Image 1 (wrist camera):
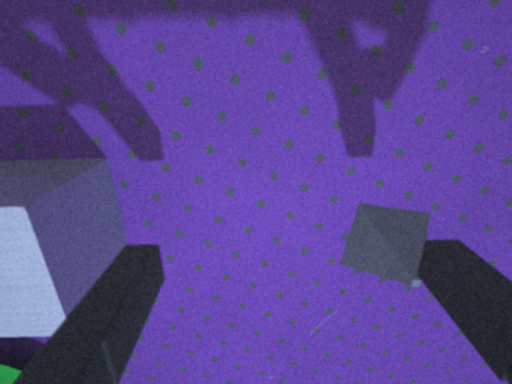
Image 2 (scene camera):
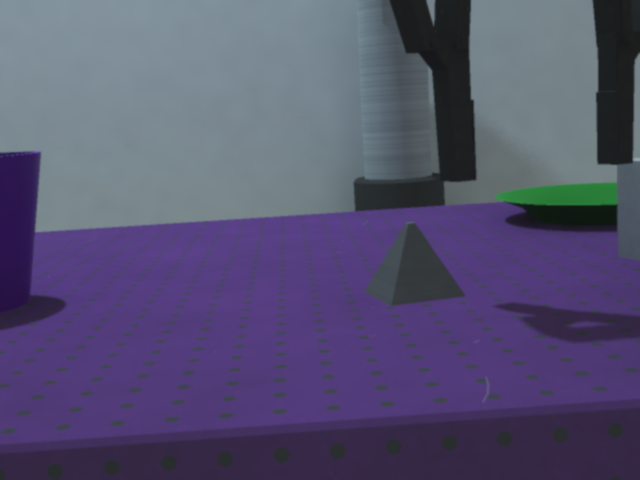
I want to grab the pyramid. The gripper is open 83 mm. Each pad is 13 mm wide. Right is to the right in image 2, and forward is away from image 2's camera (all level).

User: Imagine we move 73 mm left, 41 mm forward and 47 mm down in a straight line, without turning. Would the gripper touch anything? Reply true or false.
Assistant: false
